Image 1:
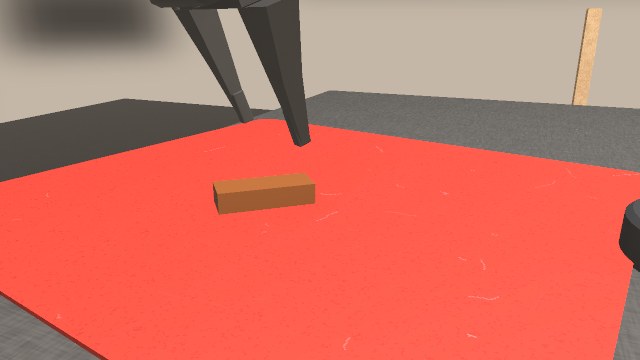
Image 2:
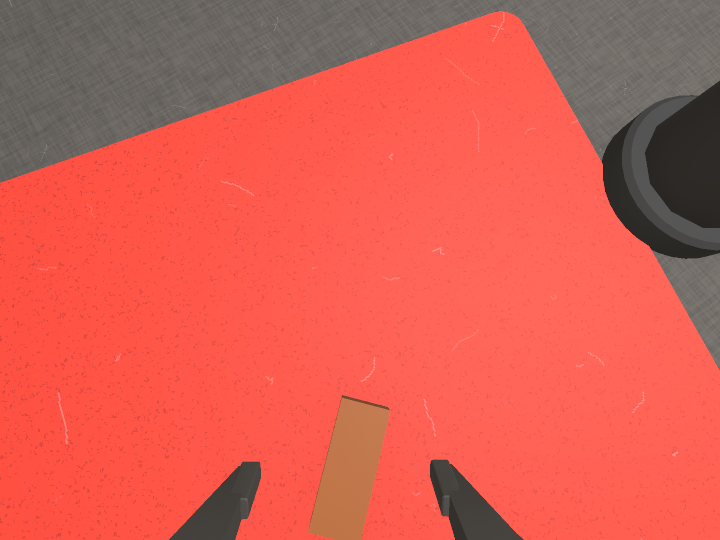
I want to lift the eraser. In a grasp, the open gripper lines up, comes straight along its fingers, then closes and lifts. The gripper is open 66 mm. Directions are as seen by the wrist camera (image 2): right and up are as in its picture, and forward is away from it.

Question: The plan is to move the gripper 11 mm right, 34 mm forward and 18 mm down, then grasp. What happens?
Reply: It's held firmly, and lifts cleanly.

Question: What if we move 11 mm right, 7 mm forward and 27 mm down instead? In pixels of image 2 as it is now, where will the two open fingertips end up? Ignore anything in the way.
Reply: [292, 528] and [453, 526]
